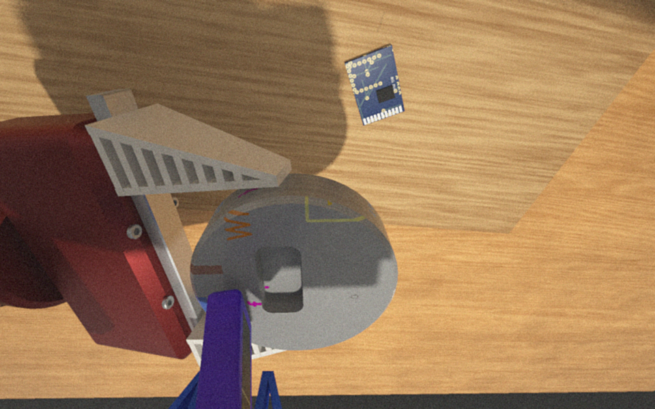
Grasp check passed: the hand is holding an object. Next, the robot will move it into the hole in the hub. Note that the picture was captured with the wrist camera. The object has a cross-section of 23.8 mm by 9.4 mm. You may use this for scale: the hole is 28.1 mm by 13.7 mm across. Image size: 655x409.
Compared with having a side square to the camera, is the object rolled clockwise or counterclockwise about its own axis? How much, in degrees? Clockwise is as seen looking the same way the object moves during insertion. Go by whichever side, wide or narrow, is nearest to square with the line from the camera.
11° counterclockwise
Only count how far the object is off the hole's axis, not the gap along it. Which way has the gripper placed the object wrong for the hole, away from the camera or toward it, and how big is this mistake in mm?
Away from the camera, 11.0 mm.
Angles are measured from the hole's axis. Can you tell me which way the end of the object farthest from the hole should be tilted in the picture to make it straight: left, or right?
Left
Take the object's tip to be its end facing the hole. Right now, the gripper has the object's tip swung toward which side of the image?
Left
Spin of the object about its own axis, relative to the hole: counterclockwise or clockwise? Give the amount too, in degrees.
0°
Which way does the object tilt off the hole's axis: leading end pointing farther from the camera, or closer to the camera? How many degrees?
11° closer
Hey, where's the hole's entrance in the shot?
(280, 282)
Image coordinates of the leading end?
(231, 308)
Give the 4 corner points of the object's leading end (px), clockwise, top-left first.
(213, 292), (236, 288), (247, 321), (227, 325)
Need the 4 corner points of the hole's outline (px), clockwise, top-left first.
(253, 247), (300, 246), (303, 312), (263, 313)
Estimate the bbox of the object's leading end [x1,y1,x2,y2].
[213, 288, 247, 325]
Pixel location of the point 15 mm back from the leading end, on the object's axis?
(229, 358)
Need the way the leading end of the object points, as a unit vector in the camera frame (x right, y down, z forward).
[-0.18, -0.67, 0.72]
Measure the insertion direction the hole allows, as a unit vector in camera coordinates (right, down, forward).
[-0.03, -0.49, 0.87]
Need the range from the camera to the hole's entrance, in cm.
9.9 cm
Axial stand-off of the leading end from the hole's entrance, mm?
3.4 mm
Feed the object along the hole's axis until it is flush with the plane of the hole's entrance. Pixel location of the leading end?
(234, 299)
